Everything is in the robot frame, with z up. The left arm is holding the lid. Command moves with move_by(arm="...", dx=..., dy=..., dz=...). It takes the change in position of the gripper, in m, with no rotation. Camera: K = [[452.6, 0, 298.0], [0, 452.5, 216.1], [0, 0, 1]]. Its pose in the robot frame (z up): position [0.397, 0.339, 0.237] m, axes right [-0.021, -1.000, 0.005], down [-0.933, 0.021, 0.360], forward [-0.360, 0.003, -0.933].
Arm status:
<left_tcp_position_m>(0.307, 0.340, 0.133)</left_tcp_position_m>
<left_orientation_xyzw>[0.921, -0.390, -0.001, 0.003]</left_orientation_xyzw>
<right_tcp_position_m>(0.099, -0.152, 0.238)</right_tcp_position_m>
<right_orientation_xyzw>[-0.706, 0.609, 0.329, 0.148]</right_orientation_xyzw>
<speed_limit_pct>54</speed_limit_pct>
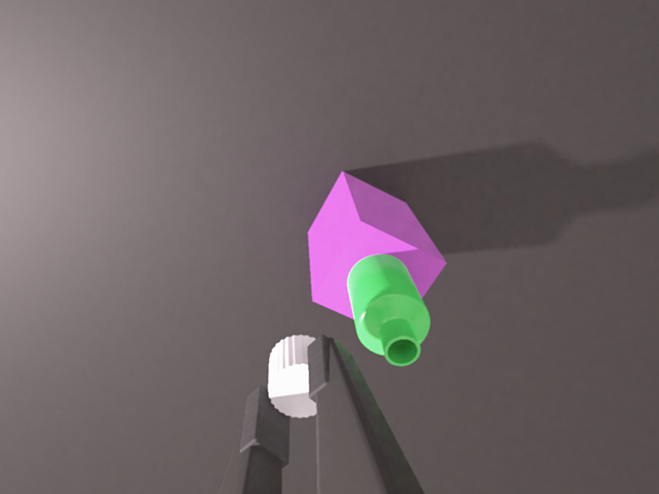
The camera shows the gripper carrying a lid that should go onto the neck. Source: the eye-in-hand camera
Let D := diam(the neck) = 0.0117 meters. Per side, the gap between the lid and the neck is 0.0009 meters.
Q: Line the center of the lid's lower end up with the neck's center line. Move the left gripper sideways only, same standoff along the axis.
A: move_by(arm="left", dx=-0.003, dy=-0.033, dz=0.000)
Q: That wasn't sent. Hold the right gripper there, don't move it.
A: move_by(arm="right", dx=0.000, dy=0.000, dz=0.000)
